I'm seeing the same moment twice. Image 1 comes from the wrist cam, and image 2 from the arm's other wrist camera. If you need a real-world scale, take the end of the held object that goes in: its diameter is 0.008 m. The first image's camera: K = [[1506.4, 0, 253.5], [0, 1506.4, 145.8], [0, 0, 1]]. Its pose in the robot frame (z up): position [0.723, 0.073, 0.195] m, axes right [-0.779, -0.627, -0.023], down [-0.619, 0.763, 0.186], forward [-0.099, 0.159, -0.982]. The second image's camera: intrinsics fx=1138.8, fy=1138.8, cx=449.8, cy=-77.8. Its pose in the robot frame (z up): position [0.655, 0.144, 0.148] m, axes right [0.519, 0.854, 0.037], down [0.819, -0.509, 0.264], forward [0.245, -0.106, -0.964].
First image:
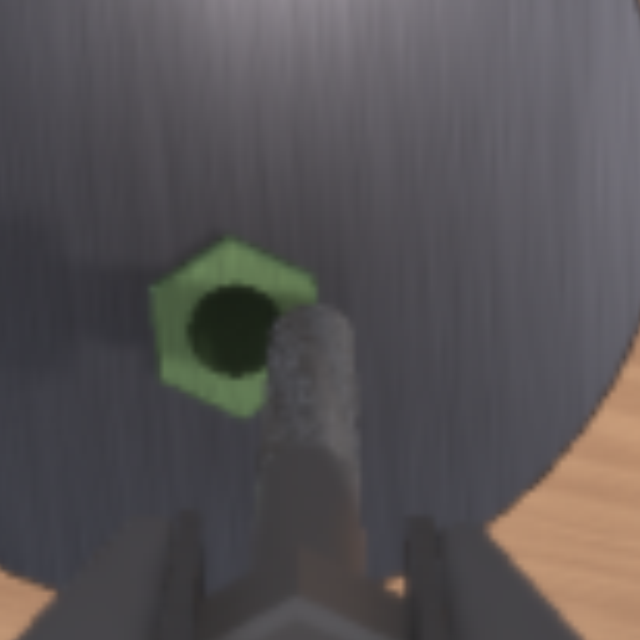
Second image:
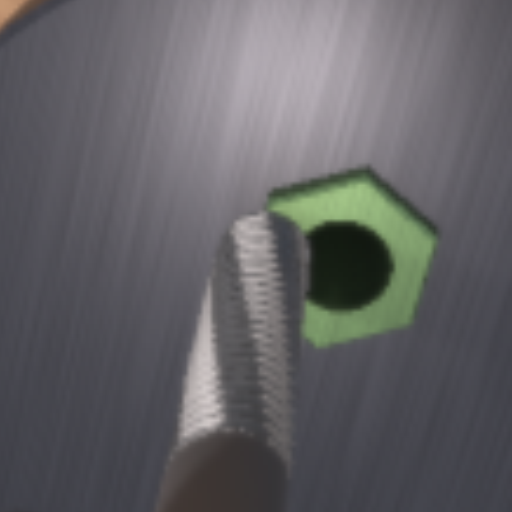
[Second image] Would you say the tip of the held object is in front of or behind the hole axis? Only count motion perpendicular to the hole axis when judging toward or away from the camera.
In front
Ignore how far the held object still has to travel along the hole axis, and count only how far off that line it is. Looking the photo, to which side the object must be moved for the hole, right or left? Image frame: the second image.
Right
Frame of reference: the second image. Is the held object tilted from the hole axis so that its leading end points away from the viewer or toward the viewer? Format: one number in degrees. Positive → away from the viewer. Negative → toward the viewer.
4
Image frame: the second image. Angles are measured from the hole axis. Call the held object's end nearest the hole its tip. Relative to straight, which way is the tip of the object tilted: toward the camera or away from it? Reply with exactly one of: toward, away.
away
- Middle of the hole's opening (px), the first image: (236, 331)
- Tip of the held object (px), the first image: (311, 341)
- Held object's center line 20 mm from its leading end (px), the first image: (309, 435)
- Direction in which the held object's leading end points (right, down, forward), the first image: [0.05, -0.25, 0.97]
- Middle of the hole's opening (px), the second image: (341, 266)
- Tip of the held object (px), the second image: (263, 250)
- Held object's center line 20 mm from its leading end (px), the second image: (241, 390)
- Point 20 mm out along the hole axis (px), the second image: (326, 421)
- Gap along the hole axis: 1.6 mm
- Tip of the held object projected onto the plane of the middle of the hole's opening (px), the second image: (266, 240)
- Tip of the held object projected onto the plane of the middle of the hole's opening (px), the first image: (311, 335)
